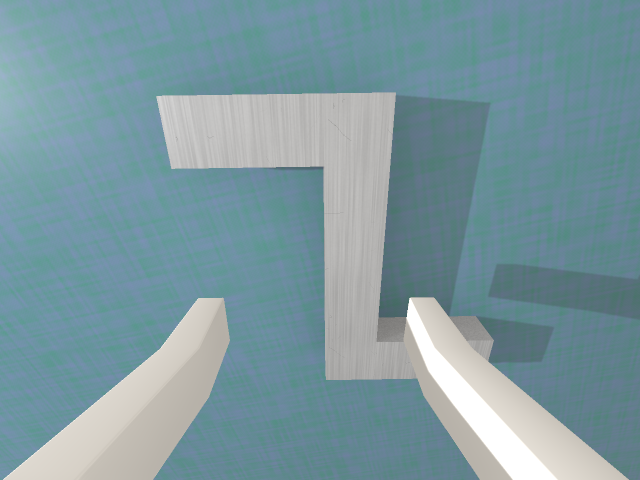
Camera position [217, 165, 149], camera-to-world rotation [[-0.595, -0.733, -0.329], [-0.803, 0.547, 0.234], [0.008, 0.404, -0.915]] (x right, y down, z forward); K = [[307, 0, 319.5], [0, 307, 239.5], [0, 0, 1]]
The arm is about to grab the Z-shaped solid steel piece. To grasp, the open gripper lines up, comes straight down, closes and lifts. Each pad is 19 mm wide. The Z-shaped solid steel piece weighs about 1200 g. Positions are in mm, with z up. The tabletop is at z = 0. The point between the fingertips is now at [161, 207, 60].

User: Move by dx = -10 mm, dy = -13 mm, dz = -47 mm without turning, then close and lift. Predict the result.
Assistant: It's held firmly, and lifts cleanly.
